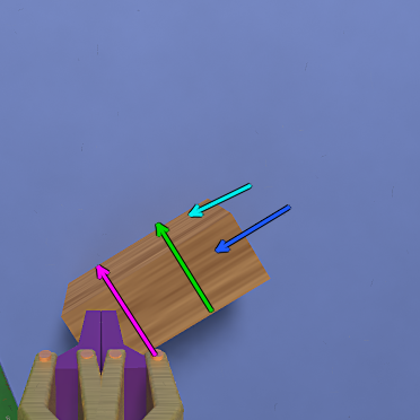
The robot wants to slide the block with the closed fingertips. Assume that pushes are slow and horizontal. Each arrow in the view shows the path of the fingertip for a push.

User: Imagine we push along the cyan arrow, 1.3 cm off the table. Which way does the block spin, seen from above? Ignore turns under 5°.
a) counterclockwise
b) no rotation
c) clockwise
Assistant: a
